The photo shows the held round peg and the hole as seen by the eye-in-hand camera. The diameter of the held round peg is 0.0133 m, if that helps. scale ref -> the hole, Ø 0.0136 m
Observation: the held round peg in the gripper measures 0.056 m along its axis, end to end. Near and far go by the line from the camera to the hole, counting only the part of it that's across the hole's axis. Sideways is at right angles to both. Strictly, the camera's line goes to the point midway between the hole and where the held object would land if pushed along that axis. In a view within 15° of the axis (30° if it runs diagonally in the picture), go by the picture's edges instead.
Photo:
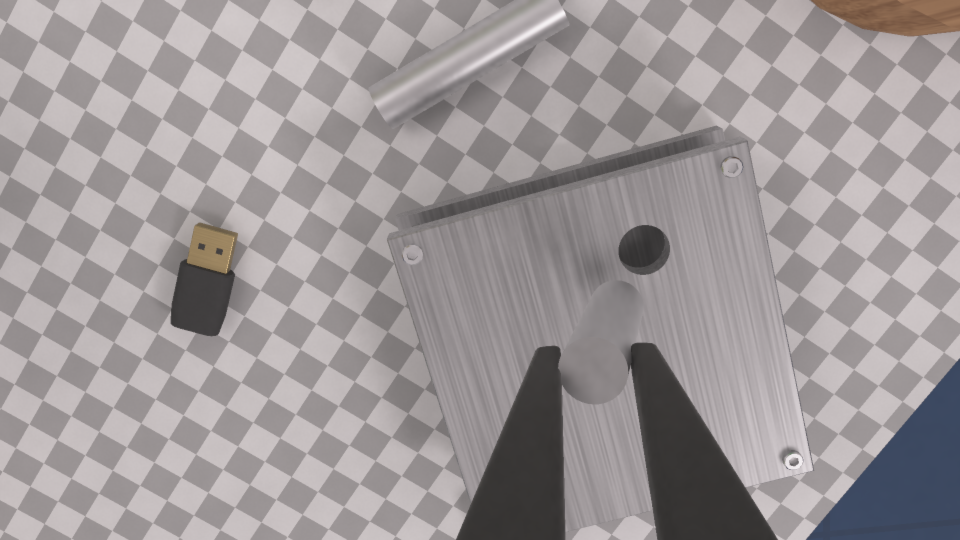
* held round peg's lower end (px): (616, 306)
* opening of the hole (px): (644, 250)
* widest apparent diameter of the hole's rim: 52 px
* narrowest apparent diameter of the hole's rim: 49 px
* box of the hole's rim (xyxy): [618, 225, 669, 274]
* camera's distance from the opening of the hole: 24.3 cm
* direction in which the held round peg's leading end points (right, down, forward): [0.22, -0.18, 0.96]
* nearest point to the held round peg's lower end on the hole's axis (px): (655, 266)
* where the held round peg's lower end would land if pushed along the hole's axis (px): (607, 287)

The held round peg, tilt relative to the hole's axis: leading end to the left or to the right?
right

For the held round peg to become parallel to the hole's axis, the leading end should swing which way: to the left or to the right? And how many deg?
left, 9 deg

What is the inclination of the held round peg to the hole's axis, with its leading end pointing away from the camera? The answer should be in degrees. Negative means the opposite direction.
11

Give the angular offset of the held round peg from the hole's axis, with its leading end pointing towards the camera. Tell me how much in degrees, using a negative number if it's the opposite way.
-11

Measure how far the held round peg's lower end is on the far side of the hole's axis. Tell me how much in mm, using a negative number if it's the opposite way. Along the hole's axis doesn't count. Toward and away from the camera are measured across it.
4.2
